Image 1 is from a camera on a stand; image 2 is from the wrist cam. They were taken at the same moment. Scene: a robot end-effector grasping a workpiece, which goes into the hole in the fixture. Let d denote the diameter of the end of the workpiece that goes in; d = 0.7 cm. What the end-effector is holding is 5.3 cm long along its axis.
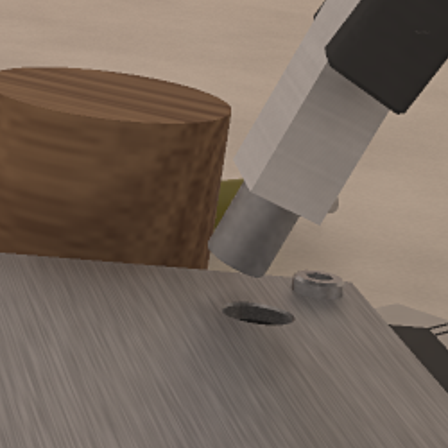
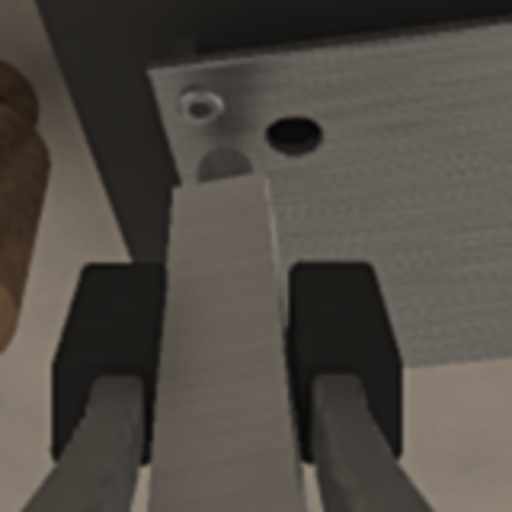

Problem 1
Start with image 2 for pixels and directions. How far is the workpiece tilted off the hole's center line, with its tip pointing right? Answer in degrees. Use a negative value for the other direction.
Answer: -2

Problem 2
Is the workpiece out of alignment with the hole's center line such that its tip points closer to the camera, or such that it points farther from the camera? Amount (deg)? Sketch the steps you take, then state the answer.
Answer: If it were straight, the workpiece would be seen about 52° from end-on
It's seen about 31° from end-on
Its back end leans 52 - 31 = 21° closer to the camera, so its tip points farther from the camera
Answer: 21° farther

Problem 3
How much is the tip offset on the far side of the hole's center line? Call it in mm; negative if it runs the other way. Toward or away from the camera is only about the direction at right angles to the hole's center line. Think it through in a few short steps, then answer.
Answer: Image 2: tip at (224, 171), hole at (294, 137)
Image 1: tip at (234, 260), hole at (257, 313)
Let g be the gap along the axis, d the offset away from image 2's camera, and s the offset to the right in image 2
s ≈ -8.8 mm
In image 2 it looks 3.4 mm out along the axis: 0.77 g + 0.64 d + 0.03 s = 3.4
In image 1 it looks -3.2 mm across the axis (right is positive): -0.99 d + 0.12 s = -3.2
Solving: g = 3.0 mm, d = 2.2 mm
Answer: 2.2
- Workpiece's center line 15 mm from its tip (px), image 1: (306, 140)
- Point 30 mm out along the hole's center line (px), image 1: (302, 27)
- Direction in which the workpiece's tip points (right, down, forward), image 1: [-0.45, 0.83, 0.33]
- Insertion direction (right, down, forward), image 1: [-0.11, 0.94, 0.31]
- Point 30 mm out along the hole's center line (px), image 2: (312, 393)
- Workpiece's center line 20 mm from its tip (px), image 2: (227, 280)
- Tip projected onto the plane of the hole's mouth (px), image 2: (225, 151)
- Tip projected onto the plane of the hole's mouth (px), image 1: (230, 287)

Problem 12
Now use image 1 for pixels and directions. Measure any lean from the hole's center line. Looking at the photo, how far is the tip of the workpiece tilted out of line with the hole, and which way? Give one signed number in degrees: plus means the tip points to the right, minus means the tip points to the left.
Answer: -21°

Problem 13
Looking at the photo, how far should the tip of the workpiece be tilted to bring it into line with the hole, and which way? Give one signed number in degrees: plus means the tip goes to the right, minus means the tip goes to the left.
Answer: 21°

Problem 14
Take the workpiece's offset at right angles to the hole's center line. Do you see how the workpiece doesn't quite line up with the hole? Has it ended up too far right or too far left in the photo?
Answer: It's ended up too far left.

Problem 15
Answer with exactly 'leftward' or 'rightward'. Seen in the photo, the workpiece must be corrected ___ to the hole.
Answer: rightward
